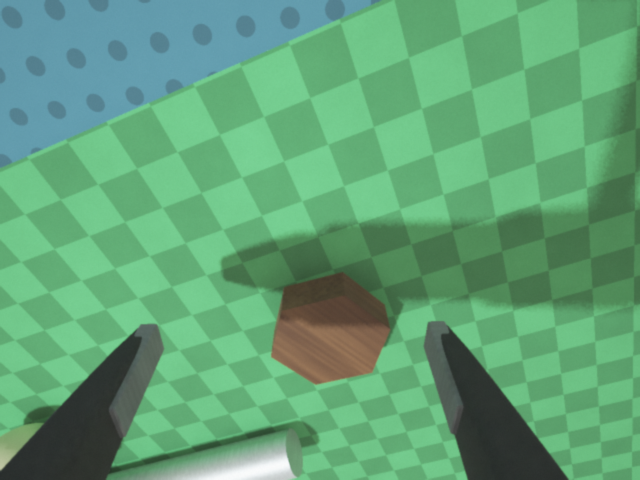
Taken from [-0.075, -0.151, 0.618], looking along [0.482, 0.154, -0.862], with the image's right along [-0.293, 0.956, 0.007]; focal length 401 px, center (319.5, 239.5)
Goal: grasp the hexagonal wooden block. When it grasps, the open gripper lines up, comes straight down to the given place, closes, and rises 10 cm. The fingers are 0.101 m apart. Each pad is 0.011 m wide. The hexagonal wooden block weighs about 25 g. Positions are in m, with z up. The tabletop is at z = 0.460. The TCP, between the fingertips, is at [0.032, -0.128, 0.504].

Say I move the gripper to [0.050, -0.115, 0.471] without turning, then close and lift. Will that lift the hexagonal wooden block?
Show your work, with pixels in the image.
Open fingertips: [206, 320] and [416, 318]
Their height above the table: 0.011 m
Way in: clear.
The fingers overlap it by 0.007 m from their tips.
Width at the pads: 0.053 m
Once gripped, the pads press on it about 5° from head-on.
Weight: about 25 g
Center of mass: [328, 330], 0.009 m horizontally from the middle of where it's gripped
The pads can hold that.
Answer: Yes.

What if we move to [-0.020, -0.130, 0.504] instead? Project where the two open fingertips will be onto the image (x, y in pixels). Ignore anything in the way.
[170, 220] and [486, 217]

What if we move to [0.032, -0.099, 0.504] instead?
[236, 352] and [492, 349]
